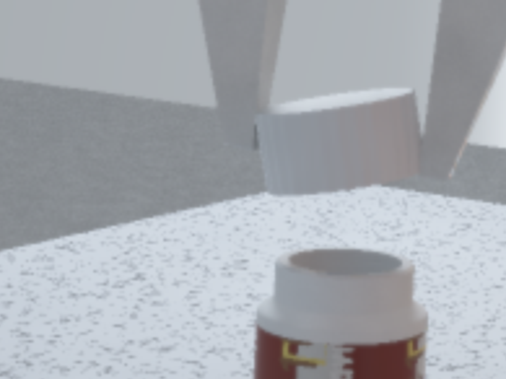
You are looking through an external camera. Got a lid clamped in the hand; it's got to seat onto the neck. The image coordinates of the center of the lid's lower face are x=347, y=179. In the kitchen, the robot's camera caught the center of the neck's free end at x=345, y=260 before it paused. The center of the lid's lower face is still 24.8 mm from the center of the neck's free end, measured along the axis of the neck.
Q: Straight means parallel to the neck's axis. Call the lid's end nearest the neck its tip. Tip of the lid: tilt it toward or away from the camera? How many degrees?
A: Away, 2°
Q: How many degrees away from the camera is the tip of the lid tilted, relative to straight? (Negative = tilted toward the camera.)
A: -2°
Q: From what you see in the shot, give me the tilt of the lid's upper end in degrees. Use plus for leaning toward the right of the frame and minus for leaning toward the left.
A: -12°
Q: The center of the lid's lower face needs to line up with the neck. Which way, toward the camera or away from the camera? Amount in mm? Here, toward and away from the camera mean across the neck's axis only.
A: Unclear from this view: somewhere between 5.0 mm toward and 9.0 mm away. I'd look again from closer, or from another side.
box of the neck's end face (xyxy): [278, 246, 412, 275]
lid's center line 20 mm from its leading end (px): x=336, y=110
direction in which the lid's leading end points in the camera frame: [0.13, 0.98, 0.14]
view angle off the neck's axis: 77°
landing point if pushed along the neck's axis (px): x=343, y=265
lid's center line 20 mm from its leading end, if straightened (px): x=351, y=109
